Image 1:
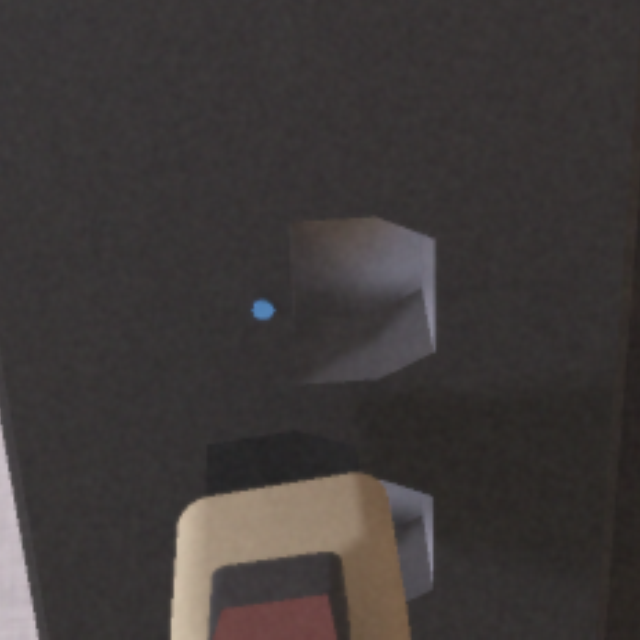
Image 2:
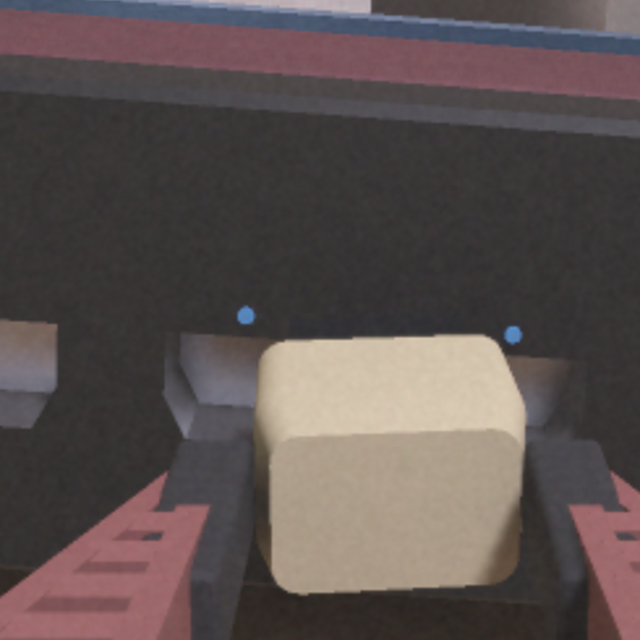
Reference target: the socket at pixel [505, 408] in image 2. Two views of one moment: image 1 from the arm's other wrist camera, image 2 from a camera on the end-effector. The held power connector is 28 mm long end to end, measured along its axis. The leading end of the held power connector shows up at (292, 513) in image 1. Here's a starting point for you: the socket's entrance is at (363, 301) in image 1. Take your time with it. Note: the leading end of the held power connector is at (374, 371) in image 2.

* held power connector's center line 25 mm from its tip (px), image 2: (393, 491)

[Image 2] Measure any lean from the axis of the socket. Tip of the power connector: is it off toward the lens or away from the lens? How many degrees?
Toward the lens, 3°

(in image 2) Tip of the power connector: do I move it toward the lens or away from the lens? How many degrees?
Away from the lens, 3°

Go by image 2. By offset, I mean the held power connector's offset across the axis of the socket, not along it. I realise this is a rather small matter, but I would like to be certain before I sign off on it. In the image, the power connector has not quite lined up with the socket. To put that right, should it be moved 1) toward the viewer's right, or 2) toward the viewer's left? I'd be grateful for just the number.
1

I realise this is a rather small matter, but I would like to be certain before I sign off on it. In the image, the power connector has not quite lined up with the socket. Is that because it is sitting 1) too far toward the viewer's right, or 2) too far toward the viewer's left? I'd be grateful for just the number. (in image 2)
2

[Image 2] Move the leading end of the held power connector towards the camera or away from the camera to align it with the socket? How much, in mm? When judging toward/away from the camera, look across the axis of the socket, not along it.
away, 10.7 mm

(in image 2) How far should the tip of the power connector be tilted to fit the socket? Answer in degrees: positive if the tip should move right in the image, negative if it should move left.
+4°

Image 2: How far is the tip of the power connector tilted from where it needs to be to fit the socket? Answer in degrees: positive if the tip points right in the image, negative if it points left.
-4°
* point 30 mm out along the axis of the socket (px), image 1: (391, 557)
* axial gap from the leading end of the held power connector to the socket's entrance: 9.5 mm

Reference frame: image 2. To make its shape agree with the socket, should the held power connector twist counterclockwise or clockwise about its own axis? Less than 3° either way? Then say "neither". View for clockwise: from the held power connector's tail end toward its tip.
clockwise
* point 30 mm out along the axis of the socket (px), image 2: (537, 544)
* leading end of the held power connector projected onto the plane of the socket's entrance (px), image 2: (375, 339)
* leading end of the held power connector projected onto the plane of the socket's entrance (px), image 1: (291, 439)
